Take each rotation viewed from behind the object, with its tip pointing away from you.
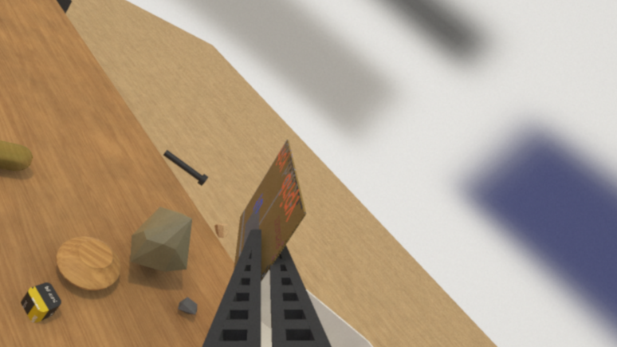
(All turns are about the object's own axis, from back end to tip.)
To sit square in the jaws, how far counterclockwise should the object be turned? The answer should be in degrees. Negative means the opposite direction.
29
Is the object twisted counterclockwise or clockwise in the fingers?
clockwise
